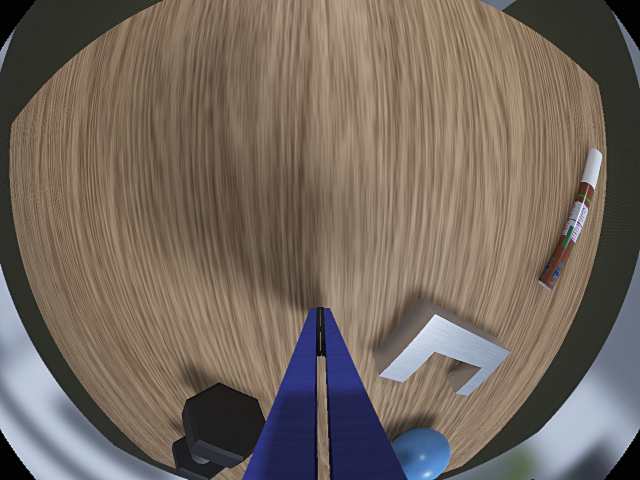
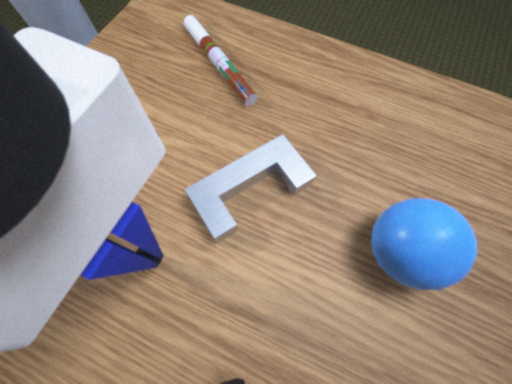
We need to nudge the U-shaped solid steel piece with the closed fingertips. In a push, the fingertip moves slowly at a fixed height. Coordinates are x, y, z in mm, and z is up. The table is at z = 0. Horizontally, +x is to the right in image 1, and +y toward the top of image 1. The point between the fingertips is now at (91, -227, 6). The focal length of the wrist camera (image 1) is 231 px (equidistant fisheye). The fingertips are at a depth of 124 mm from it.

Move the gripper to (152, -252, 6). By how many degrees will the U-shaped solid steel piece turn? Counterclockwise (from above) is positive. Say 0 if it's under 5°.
0
